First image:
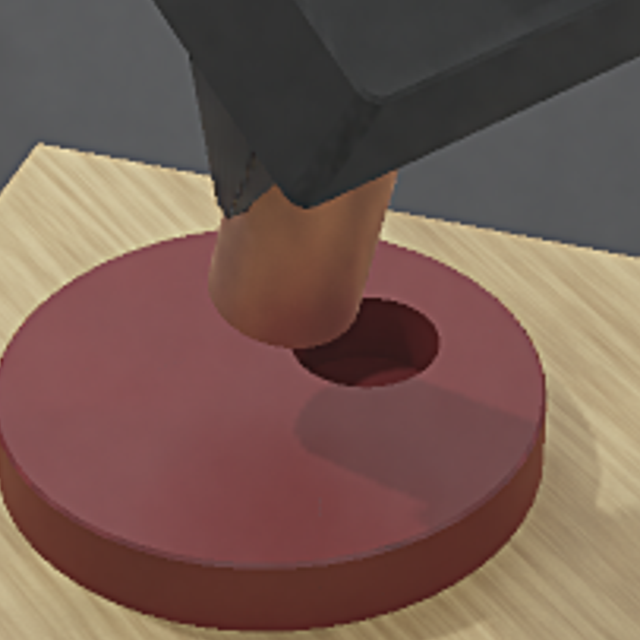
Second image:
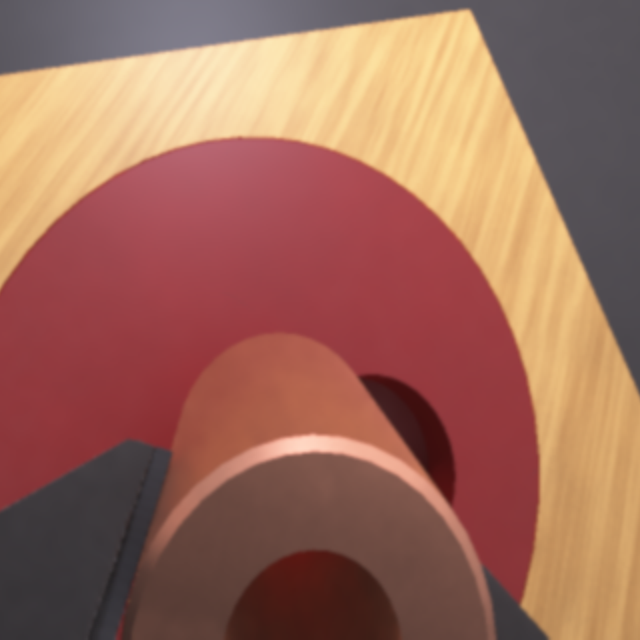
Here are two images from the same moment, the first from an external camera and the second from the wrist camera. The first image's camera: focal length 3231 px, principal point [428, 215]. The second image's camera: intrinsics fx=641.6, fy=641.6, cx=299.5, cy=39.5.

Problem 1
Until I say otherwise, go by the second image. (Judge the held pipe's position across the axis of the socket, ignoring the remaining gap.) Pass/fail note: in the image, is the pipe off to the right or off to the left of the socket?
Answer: Off to the left
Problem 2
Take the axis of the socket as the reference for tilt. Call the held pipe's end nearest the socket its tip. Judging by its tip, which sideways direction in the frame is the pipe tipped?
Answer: Right
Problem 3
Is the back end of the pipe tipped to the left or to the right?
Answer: left
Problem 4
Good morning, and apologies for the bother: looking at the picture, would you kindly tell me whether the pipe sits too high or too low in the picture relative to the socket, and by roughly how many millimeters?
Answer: Too high, by 5.1 mm
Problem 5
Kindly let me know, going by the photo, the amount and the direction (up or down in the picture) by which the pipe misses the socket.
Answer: Up, 5.1 mm
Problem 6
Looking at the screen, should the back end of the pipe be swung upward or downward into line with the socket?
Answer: upward
